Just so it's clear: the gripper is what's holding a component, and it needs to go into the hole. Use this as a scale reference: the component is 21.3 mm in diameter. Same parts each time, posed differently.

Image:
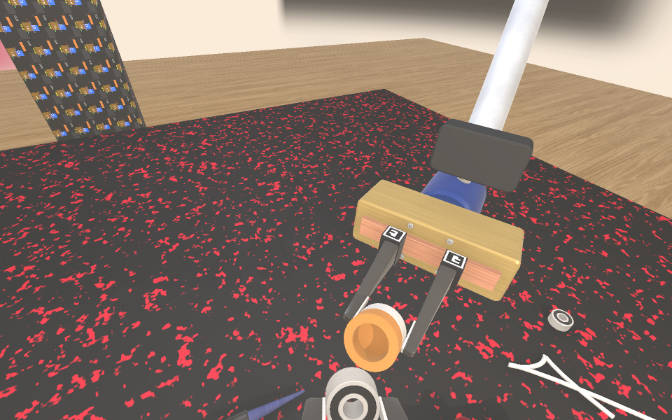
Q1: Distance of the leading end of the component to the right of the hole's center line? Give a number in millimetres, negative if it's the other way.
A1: 7.4
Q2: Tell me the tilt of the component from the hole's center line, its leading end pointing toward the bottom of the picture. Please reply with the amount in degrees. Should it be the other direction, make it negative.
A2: -2
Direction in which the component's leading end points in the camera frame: [-0.05, 0.00, 1.00]

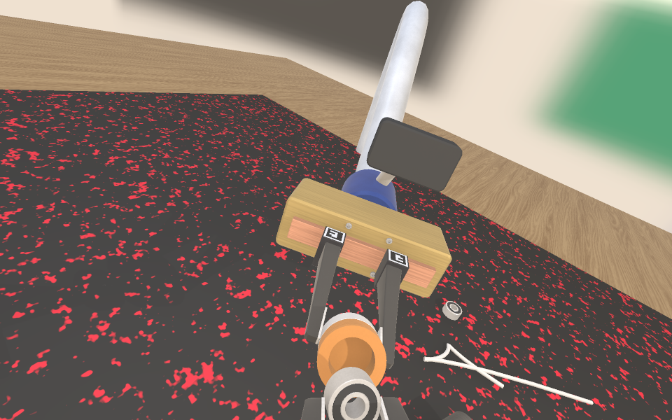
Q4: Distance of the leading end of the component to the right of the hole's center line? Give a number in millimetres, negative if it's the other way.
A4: -3.6
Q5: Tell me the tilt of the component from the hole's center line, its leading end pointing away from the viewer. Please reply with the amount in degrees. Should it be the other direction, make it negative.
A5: -4
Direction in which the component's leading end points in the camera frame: [-0.22, 0.04, 0.98]

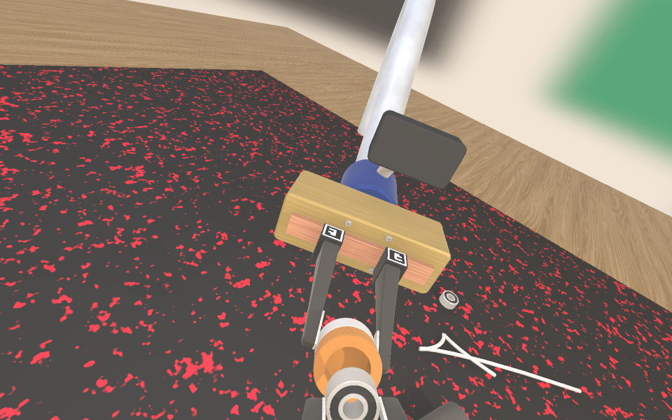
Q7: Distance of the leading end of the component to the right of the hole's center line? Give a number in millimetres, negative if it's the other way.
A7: 0.0
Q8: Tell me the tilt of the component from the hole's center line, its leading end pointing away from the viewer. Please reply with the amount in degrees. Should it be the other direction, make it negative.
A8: 0
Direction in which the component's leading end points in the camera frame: [-0.05, 0.00, 1.00]

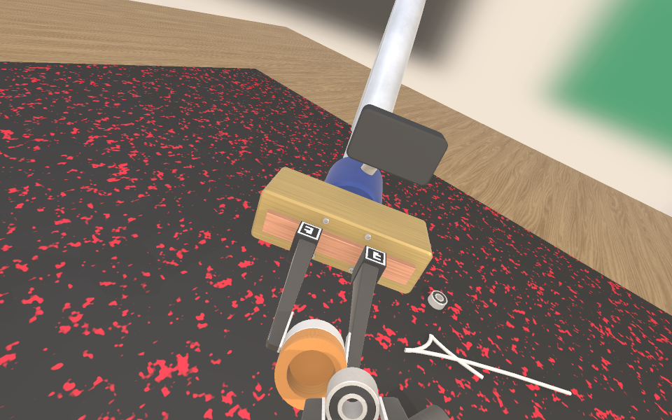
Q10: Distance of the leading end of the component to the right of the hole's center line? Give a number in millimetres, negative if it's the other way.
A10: 17.6
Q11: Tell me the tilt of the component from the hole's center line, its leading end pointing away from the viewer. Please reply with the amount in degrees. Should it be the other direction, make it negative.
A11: 0
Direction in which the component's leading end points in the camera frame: [0.03, -0.01, 1.00]

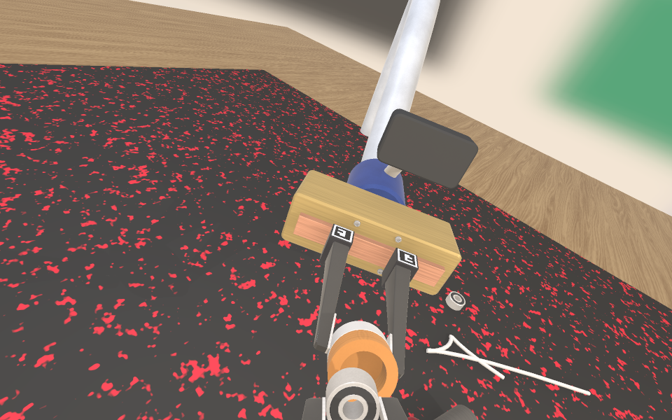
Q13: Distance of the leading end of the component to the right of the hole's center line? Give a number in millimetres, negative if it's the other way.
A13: -6.4
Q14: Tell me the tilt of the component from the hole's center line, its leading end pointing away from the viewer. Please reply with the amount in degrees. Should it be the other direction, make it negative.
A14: -2
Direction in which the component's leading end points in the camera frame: [-0.04, -0.04, 1.00]

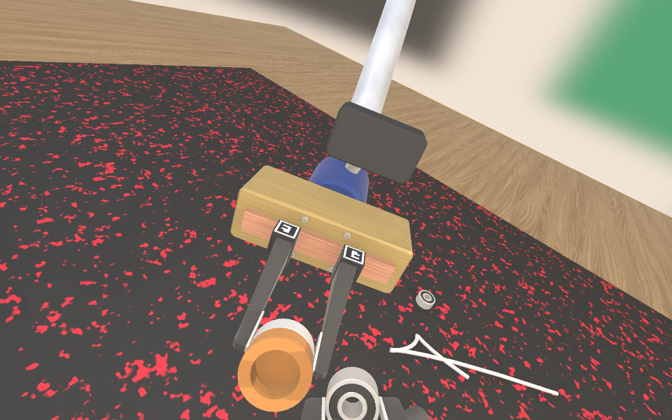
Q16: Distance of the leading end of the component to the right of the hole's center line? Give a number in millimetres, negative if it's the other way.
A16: 33.6
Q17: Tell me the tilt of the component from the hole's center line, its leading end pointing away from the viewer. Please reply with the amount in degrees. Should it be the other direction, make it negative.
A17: 3
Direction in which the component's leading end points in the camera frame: [0.04, 0.05, 1.00]

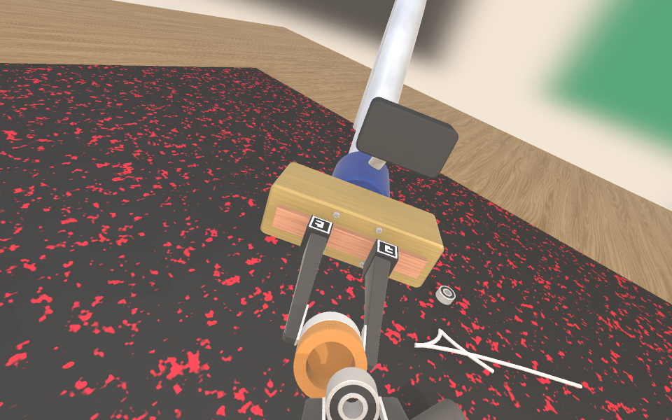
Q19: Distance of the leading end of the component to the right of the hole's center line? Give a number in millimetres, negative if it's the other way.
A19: 8.0
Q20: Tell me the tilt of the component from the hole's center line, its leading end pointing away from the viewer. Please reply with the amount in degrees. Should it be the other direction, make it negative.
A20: 1
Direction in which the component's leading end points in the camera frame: [-0.02, 0.02, 1.00]
